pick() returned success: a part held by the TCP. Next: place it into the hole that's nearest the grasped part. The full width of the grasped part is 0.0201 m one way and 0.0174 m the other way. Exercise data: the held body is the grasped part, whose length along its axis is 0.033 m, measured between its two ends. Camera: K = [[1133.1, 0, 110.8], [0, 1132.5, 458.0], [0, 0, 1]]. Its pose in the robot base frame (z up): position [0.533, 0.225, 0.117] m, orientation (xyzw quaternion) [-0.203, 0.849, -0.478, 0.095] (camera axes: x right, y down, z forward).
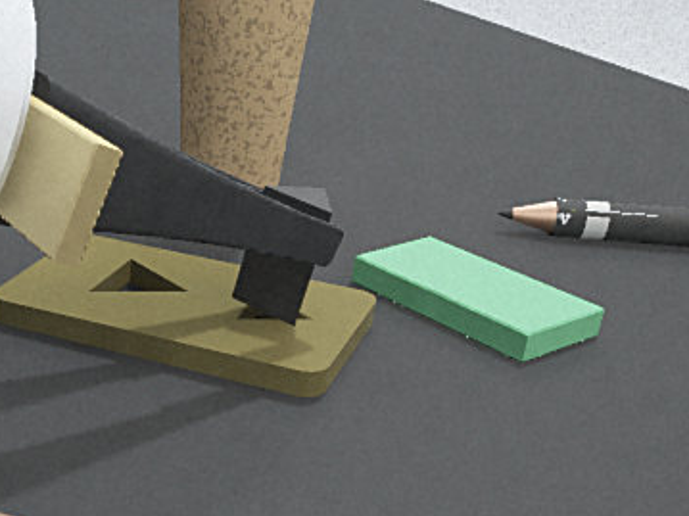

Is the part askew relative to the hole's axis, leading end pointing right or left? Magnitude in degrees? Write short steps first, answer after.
Leading end at (271, 306)
30 mm back along its center line: (304, 204)
If it were straight, that would be at (284, 202)
The difference has a component of 20.3 px right
At about 3.82 px/mm, that's 20.3 / 3.82 = 5.3 mm
Its rear end leans asin(5.3 / 30) = 10° that way, so its leading end points left
Answer: 10 deg left

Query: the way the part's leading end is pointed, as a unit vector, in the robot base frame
[0.16, 0.07, -0.98]

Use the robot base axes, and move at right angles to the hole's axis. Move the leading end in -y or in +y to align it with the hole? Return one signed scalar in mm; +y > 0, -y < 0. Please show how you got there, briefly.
Move right ≈ -0.8 mm, along [-0.96, -0.28, 0.00]
Move away from the camera ≈ 0.7 mm, along [0.28, -0.96, 0.00]
y: -0.8 × -0.28 + 0.7 × -0.96 = -0.4 mm
Answer: -0.4

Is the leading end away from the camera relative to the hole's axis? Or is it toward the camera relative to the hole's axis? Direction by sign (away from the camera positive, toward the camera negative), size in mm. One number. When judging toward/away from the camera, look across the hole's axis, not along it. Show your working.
Leading end at (271, 306), hole at (268, 309)
Gap along the axis ≈ 1.2 mm
Pushed straight in, it lands at (271, 310)
Its miss has a component of 1.1 px toward the camera
Scale that way ≈ 1.46 px/mm
Offset = 1.1 / 1.46 = 0.8 mm
Answer: -0.8

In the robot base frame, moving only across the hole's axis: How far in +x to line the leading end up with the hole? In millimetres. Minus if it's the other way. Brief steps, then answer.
Move right ≈ -0.8 mm, along [-0.96, -0.28, 0.00]
Move away from the camera ≈ 0.7 mm, along [0.28, -0.96, 0.00]
x: -0.8 × -0.96 + 0.7 × 0.28 = 1.0 mm
Answer: +1.0

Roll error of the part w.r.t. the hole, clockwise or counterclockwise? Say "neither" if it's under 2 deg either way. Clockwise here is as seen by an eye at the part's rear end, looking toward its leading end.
Clockwise

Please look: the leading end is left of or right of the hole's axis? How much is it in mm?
0.8 mm right

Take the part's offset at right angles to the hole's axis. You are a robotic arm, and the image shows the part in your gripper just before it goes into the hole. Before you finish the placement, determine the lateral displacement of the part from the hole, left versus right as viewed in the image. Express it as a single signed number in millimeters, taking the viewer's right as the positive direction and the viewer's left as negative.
+0.8 mm

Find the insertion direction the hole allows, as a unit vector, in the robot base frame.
[0.00, 0.00, -1.00]

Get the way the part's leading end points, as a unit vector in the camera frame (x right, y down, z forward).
[-0.21, 0.83, 0.52]
